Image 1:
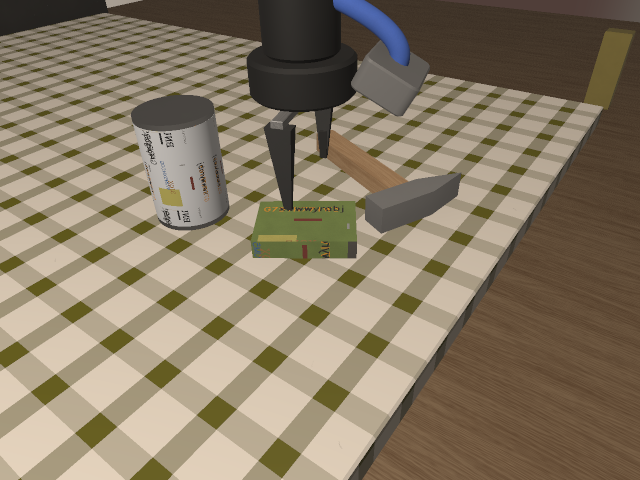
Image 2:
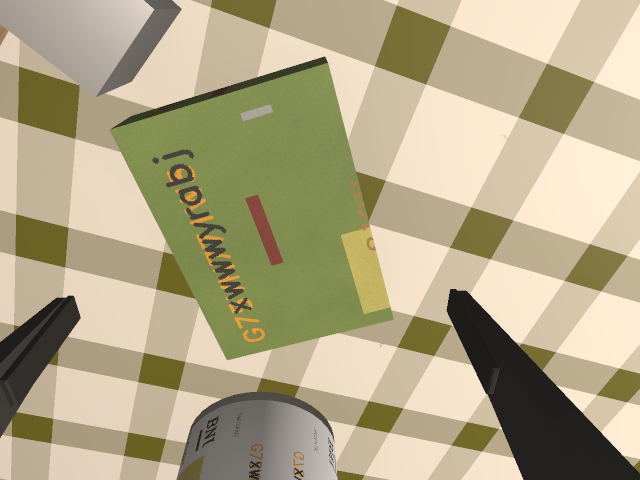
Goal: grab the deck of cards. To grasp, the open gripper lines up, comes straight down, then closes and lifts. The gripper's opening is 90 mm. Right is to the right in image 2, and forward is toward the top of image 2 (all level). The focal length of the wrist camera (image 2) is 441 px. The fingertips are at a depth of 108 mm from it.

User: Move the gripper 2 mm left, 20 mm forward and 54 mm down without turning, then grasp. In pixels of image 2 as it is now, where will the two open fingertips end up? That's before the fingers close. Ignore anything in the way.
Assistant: (130, 158) and (402, 156)

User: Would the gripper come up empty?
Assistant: No

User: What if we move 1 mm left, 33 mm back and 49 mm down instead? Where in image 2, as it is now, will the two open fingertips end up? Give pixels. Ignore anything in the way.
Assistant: (158, 299) and (396, 295)

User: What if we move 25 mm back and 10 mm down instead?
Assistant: (115, 356) and (426, 350)

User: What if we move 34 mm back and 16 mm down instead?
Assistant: (129, 362) and (418, 356)

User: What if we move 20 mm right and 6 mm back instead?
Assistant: (166, 324) and (522, 317)
